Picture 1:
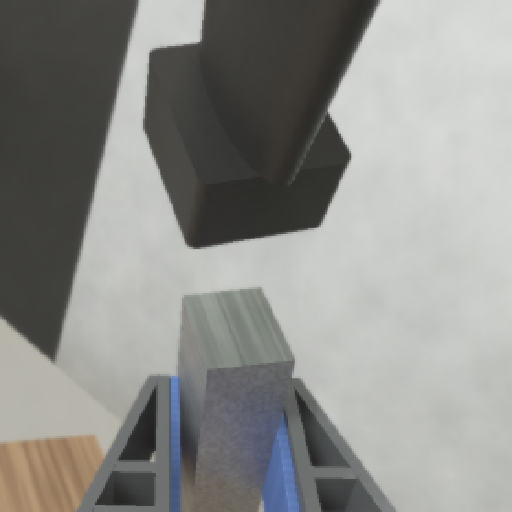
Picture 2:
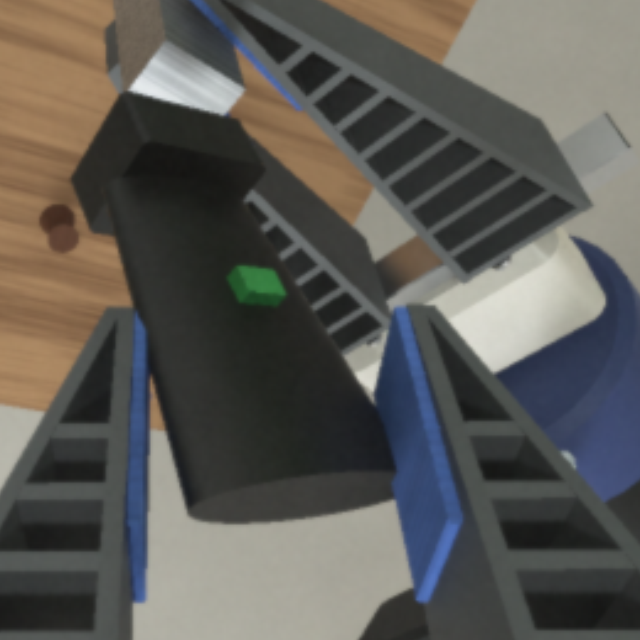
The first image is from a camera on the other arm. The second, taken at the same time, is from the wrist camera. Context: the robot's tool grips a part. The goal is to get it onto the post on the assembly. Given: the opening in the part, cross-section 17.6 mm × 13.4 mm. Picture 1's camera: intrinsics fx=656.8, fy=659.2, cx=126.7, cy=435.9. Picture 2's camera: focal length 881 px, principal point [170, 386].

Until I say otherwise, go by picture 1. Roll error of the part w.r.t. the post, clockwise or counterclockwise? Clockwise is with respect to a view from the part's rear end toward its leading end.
Counterclockwise
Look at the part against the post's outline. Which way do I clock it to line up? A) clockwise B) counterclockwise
A
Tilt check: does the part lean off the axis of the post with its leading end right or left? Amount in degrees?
6 deg left
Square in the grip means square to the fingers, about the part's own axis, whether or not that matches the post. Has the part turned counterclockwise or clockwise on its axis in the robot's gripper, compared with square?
Clockwise
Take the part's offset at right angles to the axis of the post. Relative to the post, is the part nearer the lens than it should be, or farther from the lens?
Farther
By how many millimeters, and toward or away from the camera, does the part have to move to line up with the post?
6 mm toward the camera.
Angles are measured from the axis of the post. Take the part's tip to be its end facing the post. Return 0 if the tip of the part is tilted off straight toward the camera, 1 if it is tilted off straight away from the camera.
1
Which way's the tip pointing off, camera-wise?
Away from the camera.
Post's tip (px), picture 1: [236, 325]
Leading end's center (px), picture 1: [229, 174]
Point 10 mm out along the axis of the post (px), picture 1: [245, 265]
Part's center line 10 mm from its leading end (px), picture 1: [246, 104]
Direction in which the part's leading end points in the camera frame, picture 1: [-0.05, 0.42, 0.91]
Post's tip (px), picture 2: [184, 93]
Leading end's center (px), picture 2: [155, 150]
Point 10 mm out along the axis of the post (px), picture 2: [191, 129]
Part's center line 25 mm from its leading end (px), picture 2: [215, 279]
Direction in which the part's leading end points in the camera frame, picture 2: [-0.33, -0.82, 0.46]
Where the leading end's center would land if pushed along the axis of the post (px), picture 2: [145, 79]
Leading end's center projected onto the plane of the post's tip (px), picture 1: [215, 297]
